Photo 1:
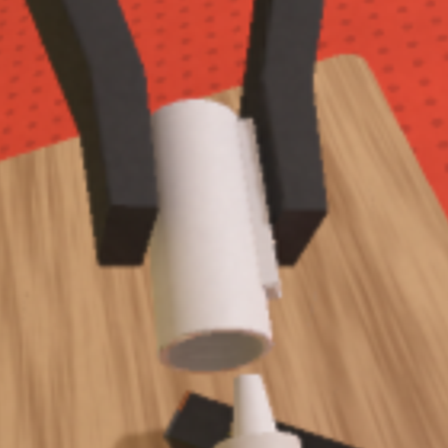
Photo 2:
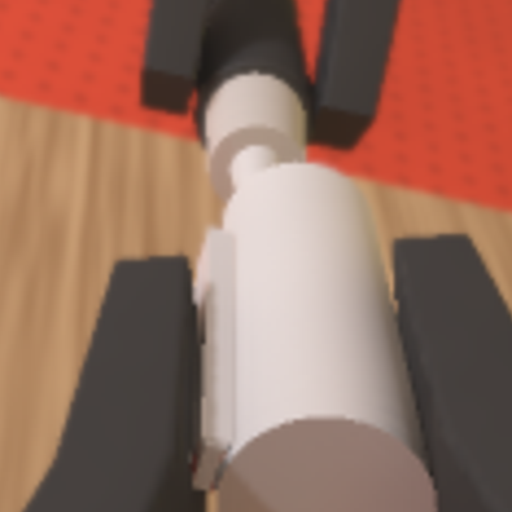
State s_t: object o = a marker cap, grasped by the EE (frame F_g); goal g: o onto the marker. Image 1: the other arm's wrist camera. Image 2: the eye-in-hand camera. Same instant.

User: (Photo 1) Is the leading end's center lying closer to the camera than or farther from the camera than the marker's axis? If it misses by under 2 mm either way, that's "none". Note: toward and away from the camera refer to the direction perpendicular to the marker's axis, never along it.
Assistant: none
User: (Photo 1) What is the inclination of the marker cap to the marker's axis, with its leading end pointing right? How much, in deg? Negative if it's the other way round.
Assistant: 0
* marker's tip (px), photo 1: (247, 378)
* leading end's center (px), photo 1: (215, 353)
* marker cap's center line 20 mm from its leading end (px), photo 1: (202, 235)
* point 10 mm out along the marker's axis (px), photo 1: (238, 315)
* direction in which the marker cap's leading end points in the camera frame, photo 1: [0.09, 0.88, -0.46]
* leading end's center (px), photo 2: (298, 230)
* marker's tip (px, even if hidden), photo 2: (259, 210)
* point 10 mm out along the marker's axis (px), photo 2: (262, 258)
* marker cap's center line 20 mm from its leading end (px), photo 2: (309, 343)
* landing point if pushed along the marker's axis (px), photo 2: (295, 210)
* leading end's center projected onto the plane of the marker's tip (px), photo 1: (218, 380)
